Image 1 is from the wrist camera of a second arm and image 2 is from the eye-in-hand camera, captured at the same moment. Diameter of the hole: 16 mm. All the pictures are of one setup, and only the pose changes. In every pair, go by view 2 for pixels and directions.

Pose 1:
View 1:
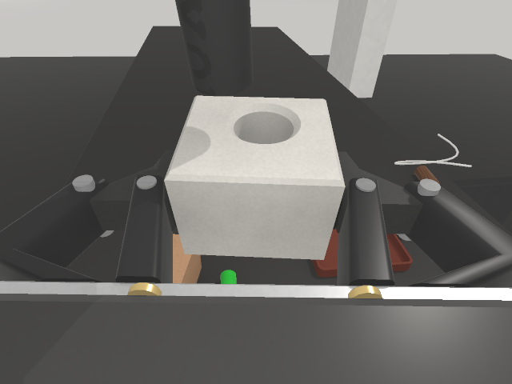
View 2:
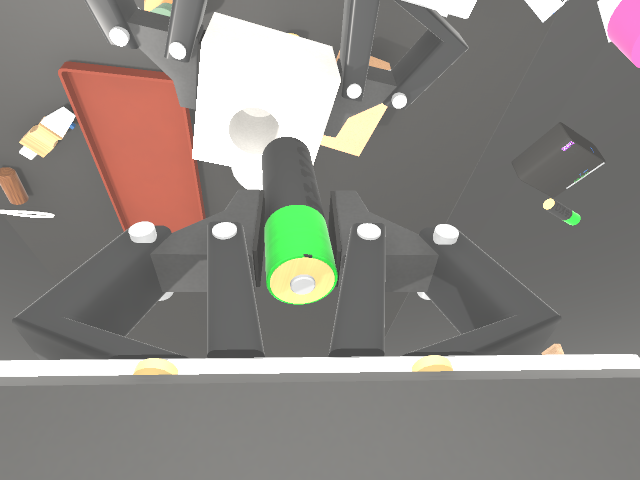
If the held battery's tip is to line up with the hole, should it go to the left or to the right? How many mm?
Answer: 9.8 mm left

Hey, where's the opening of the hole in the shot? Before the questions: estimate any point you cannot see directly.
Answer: (254, 134)

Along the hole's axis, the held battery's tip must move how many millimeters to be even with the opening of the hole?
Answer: 11.5 mm

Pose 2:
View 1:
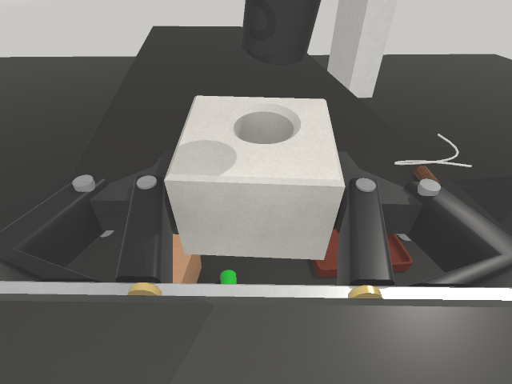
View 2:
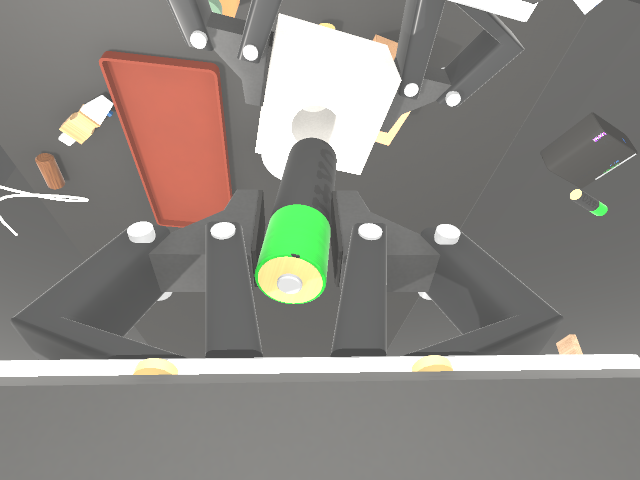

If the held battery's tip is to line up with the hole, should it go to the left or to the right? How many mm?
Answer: 1.3 mm right

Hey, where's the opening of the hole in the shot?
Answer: (315, 130)

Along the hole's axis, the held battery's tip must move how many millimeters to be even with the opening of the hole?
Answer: 18.9 mm

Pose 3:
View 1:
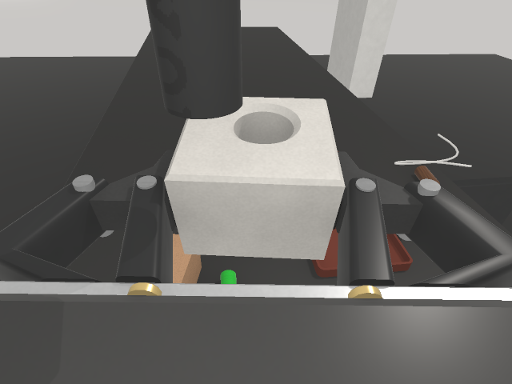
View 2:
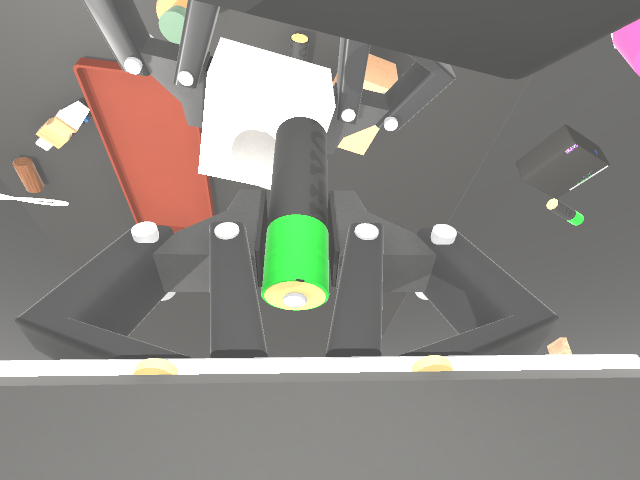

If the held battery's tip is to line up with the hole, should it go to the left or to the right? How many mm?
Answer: 13.5 mm left

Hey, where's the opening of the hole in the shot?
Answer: (255, 153)

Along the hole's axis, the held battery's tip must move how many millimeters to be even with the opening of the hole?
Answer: 15.3 mm

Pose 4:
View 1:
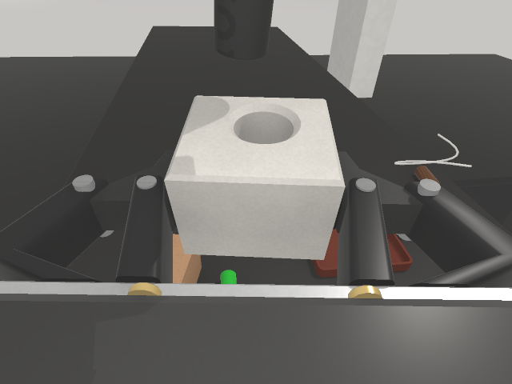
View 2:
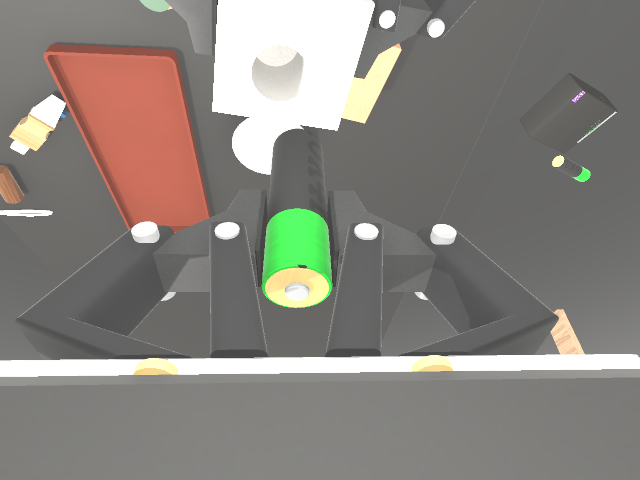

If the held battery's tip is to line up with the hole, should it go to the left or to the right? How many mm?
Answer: 1.7 mm left

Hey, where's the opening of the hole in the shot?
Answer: (280, 77)

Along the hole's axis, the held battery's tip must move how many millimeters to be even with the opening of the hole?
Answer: 12.6 mm

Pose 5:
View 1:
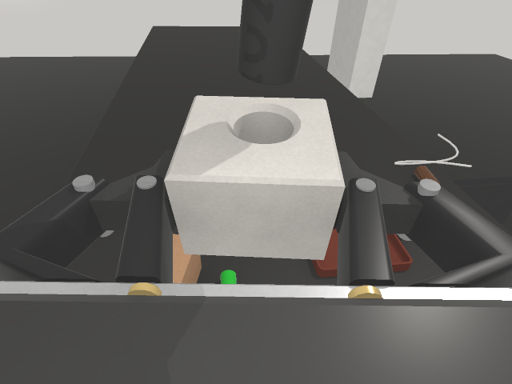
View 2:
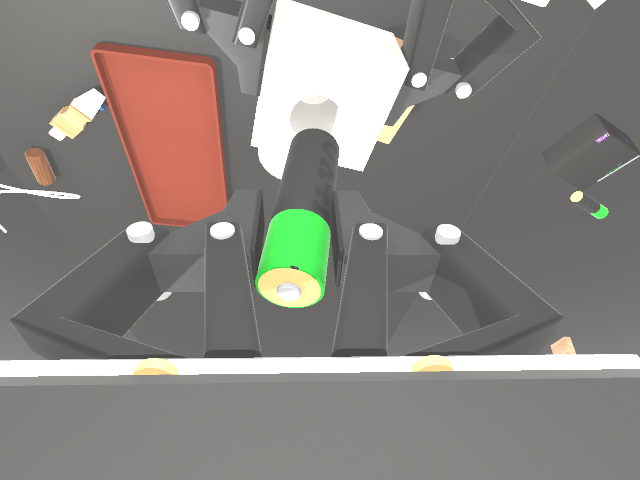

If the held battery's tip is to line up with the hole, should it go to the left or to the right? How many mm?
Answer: 0.8 mm right

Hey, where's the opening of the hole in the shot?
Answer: (316, 122)

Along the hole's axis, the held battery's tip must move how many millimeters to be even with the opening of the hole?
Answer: 12.4 mm
